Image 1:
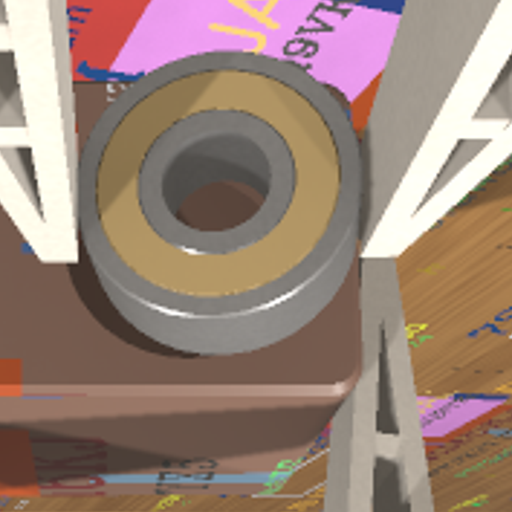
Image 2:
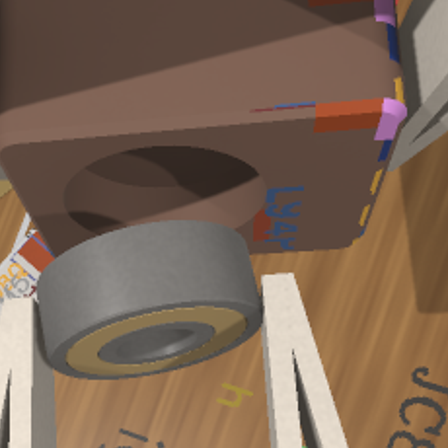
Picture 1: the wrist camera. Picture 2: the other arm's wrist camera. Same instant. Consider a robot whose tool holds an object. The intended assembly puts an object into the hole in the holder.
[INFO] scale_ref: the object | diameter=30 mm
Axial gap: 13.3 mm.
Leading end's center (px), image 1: [222, 227]
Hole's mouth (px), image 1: [185, 242]
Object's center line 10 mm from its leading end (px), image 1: [216, 183]
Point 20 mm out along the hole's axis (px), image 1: [201, 159]
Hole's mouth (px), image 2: [164, 201]
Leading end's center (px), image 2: [141, 273]
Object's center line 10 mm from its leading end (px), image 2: [155, 340]
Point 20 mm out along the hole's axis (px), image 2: [166, 328]
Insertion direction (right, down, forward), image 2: [0.00, -0.97, 0.25]
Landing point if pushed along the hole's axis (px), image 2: [140, 187]
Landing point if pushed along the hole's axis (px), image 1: [210, 276]
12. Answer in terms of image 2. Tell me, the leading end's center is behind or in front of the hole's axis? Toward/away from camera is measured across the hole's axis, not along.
In front
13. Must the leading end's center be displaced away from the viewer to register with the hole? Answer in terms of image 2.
Yes
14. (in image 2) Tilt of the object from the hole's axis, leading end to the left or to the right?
Left
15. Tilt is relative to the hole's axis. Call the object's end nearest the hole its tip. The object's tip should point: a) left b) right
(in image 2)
b
